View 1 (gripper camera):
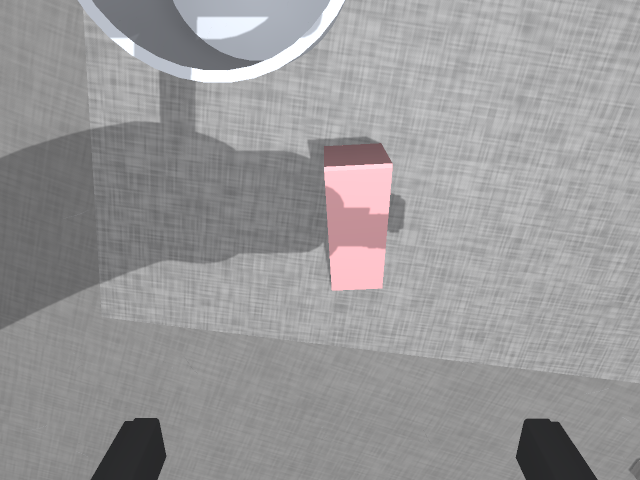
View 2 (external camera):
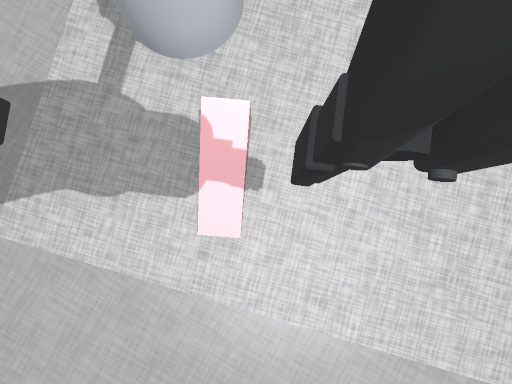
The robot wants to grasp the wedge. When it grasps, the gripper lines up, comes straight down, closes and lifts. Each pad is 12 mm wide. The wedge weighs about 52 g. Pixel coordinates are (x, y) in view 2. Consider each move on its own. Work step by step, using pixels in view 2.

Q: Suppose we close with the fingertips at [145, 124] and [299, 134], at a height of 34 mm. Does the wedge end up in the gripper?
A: Way in: clear.
The fingers overlap it by 4 mm from their tips.
Width at the pads: 29 mm
Once gripped, the pads press on it head-on.
Weight: about 52 g
Center of mass: [225, 155], 14 mm horizontally from the middle of where it's gripped
The pads can hold that.
Answer: Yes.

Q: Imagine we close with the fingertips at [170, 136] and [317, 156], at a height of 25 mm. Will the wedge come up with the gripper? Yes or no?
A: Way in: clear.
The fingers overlap it by 10 mm from their tips.
Width at the pads: 29 mm
Once gripped, the pads press on it head-on.
Weight: about 52 g
Center of mass: [225, 155], 6 mm horizontally from the middle of where it's gripped
The pads can hold that.
Answer: Yes

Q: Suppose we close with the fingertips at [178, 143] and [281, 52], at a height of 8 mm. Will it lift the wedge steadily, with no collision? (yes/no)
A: Way in: clear.
The fingers overlap it by 35 mm from their tips.
They only catch its edge, so the first finger pushes it aside.
Answer: no

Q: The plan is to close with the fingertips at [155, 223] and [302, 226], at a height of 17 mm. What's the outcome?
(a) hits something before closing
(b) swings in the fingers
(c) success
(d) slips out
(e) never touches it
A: Way in: clear.
Between the pads: nothing. They close 7 mm short of it.
Answer: e

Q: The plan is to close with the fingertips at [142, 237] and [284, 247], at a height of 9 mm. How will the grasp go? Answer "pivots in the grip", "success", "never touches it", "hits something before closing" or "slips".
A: Way in: clear.
Between the pads: nothing. They close 5 mm short of it.
Answer: never touches it
